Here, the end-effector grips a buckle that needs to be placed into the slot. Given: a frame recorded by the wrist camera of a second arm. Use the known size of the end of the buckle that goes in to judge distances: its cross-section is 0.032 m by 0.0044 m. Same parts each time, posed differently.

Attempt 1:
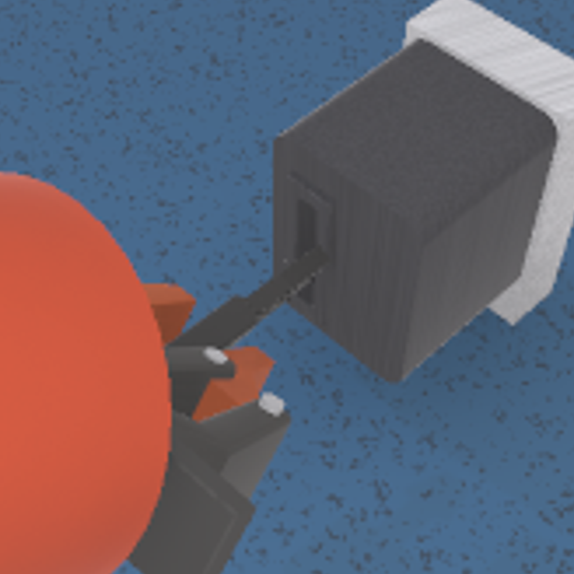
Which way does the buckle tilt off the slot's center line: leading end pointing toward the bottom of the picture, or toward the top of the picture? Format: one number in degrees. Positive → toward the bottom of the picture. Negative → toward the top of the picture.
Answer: +1.2
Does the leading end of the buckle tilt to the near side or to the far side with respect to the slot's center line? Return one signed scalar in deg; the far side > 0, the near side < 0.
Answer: -1.4
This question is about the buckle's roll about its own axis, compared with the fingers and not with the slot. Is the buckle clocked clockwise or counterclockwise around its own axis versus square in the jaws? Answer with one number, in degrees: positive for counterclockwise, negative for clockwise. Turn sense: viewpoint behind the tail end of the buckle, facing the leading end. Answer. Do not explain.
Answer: -27.2
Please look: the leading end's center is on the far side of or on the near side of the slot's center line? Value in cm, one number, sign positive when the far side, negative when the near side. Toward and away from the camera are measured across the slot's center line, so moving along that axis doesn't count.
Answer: -0.41
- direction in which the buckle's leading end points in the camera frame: [0.74, -0.57, 0.36]

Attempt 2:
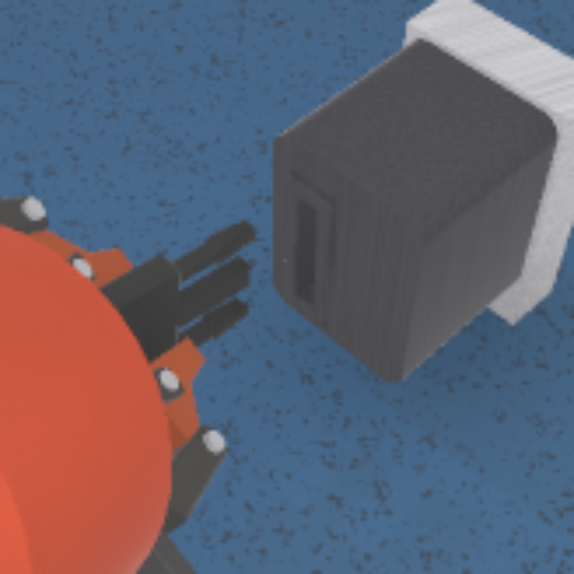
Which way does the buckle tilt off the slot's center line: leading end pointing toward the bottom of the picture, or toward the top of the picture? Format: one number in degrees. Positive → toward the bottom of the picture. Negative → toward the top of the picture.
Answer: +4.8
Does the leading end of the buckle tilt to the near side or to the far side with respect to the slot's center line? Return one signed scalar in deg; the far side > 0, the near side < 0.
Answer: +2.8
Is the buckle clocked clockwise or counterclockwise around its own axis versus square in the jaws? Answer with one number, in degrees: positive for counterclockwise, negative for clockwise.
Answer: +27.8
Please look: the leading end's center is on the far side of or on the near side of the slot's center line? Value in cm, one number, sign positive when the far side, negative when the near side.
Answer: +0.63
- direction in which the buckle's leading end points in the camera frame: [0.75, -0.50, 0.43]

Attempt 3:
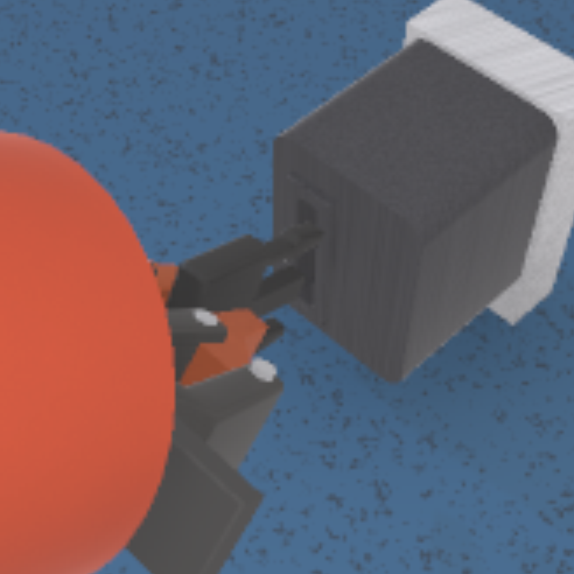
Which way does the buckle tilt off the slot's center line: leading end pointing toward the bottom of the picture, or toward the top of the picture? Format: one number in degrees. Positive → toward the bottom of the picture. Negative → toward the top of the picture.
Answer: +7.1
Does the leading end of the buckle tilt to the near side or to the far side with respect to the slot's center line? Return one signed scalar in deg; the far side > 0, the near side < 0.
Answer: +24.1
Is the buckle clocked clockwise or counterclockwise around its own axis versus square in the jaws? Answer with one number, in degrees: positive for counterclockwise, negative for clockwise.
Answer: +0.9
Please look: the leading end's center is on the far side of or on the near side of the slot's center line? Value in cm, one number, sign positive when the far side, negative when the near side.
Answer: -0.43
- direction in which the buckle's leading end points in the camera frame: [0.60, -0.34, 0.73]

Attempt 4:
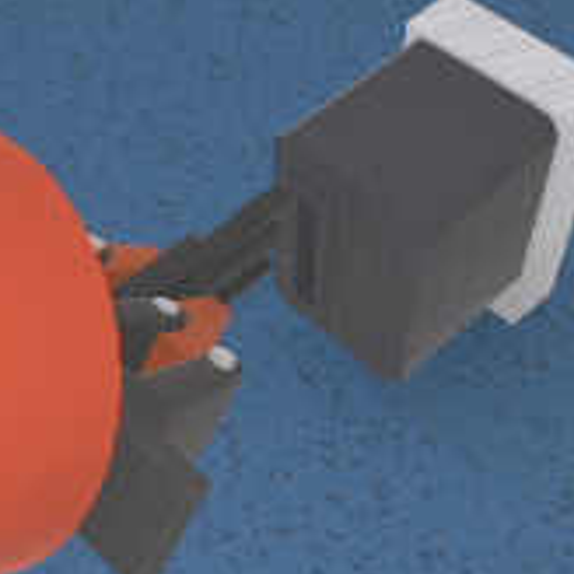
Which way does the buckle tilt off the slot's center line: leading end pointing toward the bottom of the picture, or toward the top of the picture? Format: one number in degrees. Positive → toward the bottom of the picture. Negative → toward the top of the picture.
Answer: -0.6
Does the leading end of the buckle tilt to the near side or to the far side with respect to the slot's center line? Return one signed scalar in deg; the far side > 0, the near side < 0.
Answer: -0.8
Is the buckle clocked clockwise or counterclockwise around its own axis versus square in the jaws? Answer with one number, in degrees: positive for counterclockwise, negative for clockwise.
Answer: -9.4
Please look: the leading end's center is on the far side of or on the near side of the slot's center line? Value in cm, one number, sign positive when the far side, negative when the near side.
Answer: -1.44
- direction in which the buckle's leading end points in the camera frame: [0.72, -0.59, 0.37]

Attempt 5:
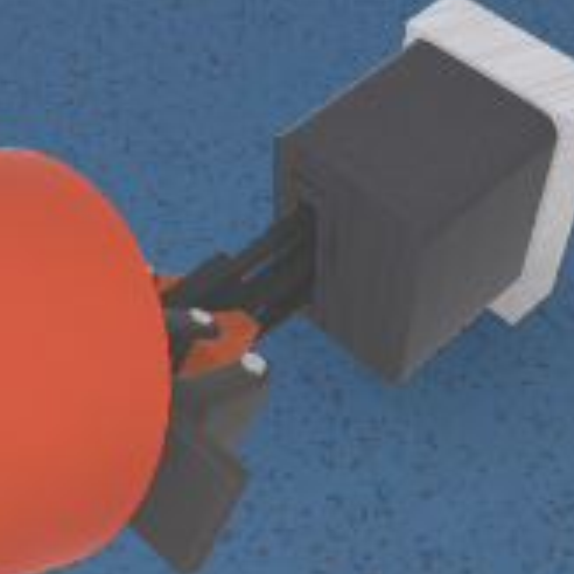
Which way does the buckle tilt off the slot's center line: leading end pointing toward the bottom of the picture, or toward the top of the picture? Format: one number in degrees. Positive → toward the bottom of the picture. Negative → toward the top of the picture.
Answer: 0.0
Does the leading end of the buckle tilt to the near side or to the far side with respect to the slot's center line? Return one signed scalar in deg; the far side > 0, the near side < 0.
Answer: 0.0
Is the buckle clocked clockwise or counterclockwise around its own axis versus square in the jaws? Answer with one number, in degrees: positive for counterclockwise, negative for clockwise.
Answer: 0.0
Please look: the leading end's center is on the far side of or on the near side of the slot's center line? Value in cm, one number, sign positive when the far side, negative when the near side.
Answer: 0.00
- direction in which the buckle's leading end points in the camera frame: [0.72, -0.58, 0.38]

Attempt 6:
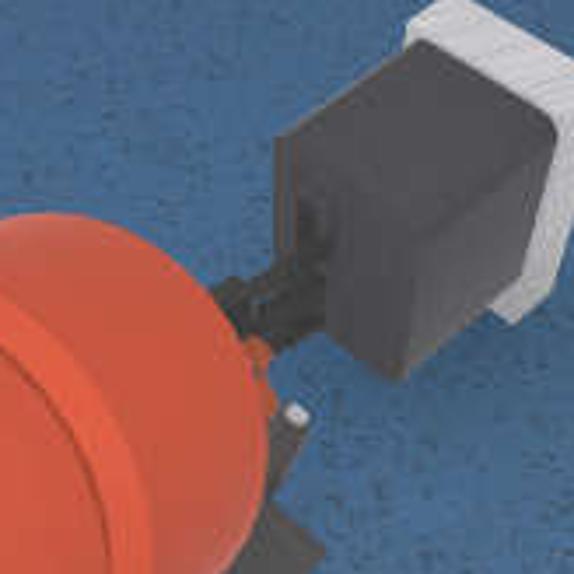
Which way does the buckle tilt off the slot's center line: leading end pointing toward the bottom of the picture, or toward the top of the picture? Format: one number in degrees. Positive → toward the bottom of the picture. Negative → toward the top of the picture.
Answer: +6.5
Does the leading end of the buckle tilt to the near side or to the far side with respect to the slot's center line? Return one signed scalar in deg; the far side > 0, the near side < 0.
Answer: -3.6
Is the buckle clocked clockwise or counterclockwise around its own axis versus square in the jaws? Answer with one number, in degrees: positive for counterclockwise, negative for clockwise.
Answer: +15.0
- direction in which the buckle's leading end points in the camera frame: [0.81, -0.50, 0.33]
